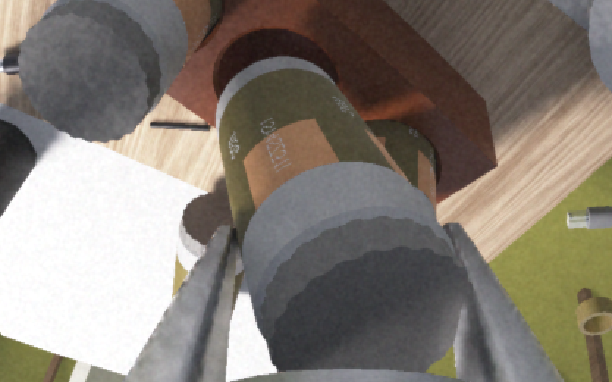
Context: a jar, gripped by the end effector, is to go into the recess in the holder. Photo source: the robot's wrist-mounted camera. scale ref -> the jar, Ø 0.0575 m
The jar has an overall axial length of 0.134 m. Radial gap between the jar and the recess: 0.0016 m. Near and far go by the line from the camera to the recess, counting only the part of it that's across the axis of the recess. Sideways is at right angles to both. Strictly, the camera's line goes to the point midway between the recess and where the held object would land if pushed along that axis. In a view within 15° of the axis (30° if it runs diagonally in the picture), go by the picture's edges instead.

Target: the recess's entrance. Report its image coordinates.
[276, 86]

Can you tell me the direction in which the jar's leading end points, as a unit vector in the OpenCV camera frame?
[-0.27, -0.62, 0.74]

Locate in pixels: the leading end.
[278, 115]

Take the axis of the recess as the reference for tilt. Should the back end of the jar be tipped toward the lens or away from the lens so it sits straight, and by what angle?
Away from the lens, 17°

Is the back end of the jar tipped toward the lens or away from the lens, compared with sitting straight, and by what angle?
Toward the lens, 17°

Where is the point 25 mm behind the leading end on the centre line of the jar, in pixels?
[289, 139]

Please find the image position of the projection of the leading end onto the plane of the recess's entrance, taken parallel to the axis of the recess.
[288, 89]

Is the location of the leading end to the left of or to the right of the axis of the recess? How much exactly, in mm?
6.0 mm right

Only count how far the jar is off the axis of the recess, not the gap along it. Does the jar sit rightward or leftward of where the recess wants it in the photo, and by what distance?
Rightward, 6.0 mm

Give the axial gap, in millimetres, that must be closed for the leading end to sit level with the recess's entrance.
23.1 mm

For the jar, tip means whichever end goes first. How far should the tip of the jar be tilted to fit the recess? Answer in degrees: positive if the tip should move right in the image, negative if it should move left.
+17°

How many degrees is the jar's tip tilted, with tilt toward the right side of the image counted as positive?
-17°

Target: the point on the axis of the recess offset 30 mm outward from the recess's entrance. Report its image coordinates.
[262, 120]

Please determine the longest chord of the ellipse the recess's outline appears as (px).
124

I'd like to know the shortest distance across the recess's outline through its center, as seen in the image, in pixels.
103

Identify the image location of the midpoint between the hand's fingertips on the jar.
[339, 232]
